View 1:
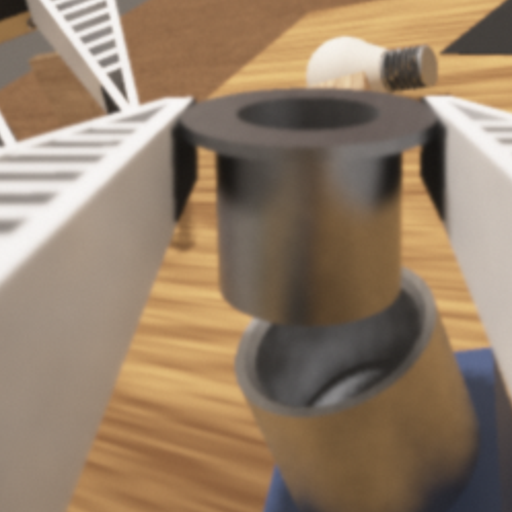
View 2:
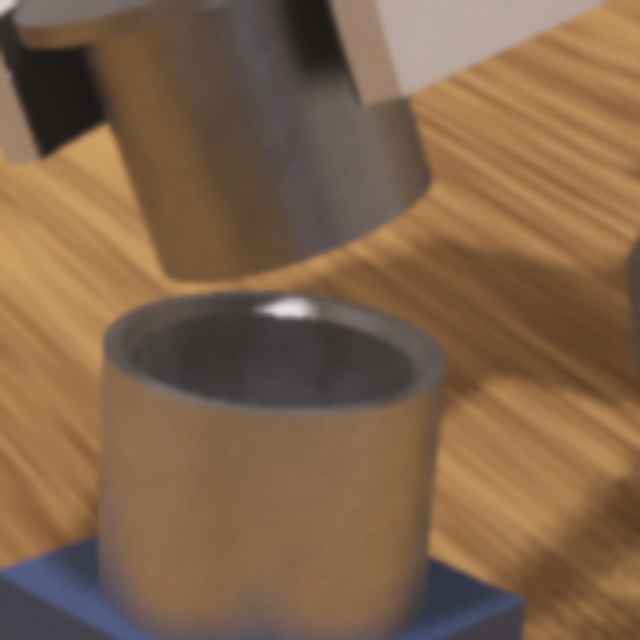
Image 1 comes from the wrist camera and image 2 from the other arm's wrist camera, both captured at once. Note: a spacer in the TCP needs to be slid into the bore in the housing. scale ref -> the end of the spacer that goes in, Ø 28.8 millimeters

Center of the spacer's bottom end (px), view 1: (309,280)
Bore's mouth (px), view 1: (333,329)
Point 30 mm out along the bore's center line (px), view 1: (270,178)
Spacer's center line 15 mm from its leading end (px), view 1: (309,189)
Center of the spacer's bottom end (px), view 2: (295,222)
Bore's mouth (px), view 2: (275,349)
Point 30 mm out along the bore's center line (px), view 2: (292,45)
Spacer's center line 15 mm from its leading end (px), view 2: (247,74)
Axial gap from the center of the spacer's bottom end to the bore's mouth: 12.4 mm
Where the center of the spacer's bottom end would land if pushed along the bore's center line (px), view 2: (288,341)
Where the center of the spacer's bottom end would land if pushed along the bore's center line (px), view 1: (335,341)
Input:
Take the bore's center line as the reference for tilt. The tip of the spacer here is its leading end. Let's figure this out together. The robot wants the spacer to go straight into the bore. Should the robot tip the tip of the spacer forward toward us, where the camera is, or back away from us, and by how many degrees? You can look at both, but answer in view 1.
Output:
Back away from us, 6 degrees.
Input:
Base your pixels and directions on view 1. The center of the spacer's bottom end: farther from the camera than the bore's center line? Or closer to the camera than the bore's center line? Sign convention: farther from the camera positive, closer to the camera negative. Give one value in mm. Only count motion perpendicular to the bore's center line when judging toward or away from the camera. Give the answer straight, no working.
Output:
-2.8
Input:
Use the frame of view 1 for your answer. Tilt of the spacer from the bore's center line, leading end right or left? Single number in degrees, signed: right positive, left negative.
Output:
-21
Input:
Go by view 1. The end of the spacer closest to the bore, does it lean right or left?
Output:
It leans left.
